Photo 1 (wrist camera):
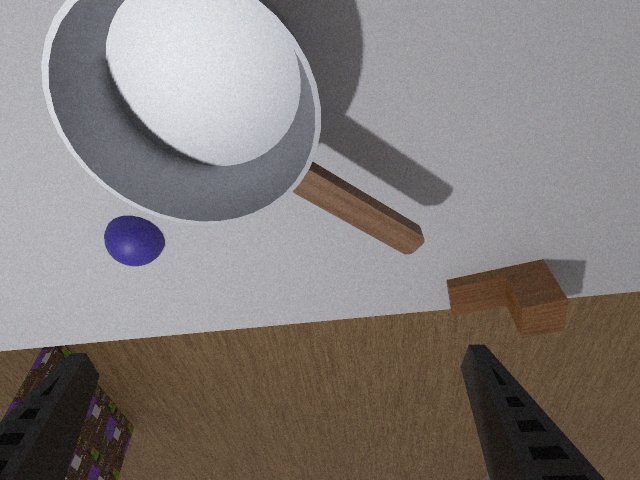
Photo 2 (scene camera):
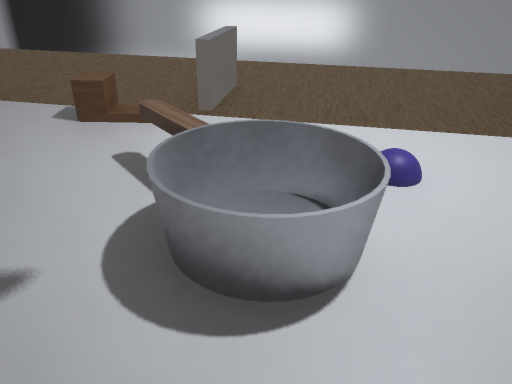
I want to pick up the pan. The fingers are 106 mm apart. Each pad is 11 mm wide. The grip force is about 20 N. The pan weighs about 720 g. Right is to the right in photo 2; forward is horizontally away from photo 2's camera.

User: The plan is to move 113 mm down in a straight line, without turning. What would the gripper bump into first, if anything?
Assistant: Nothing
